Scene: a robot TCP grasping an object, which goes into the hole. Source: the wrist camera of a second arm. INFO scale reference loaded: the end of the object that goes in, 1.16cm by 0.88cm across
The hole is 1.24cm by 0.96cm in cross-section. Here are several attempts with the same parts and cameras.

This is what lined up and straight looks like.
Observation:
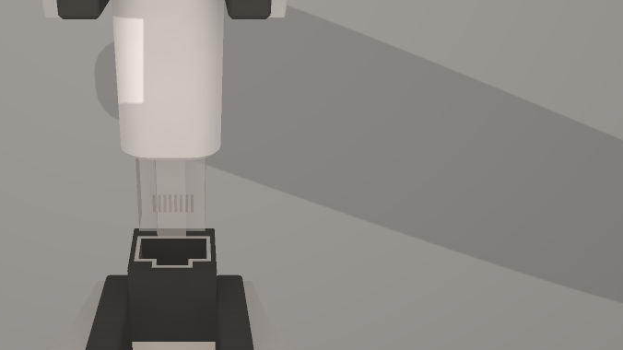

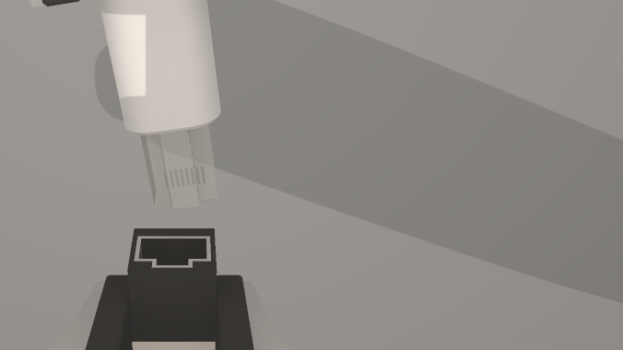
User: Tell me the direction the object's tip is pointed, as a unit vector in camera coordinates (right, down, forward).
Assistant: [0.14, 0.83, 0.53]

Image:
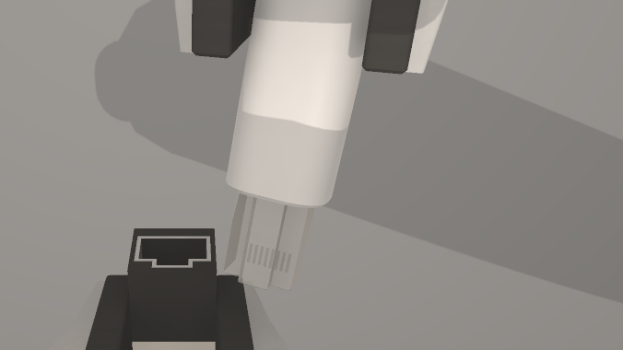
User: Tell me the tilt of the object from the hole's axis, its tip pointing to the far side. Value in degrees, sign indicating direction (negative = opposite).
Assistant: -10
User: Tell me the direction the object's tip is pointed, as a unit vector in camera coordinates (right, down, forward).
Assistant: [-0.14, 0.91, 0.38]

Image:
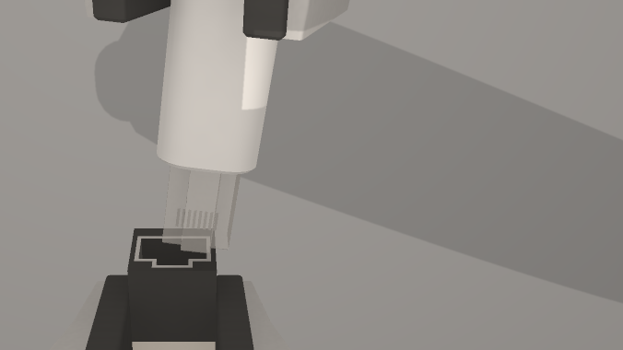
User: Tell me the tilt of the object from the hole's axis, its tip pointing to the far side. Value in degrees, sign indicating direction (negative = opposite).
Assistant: -4
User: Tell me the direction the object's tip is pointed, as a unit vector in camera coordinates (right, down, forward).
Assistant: [-0.12, 0.87, 0.47]

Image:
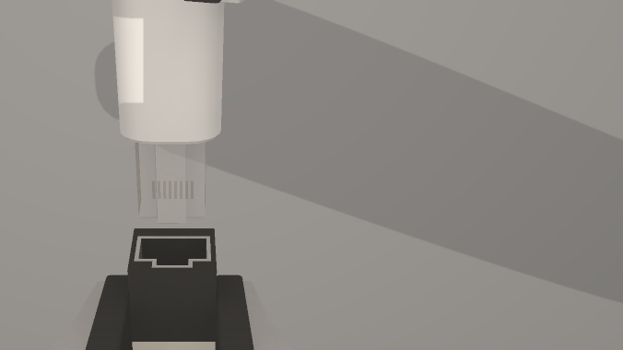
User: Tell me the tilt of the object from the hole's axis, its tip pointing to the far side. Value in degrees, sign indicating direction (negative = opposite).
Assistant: 0
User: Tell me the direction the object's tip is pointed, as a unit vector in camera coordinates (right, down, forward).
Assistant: [0.00, 0.84, 0.54]

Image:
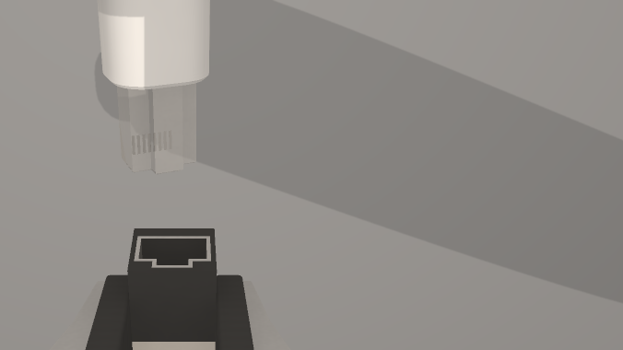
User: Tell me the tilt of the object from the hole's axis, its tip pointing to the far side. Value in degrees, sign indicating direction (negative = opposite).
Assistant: 0
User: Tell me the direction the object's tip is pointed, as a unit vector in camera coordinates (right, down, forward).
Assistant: [0.00, 0.84, 0.54]
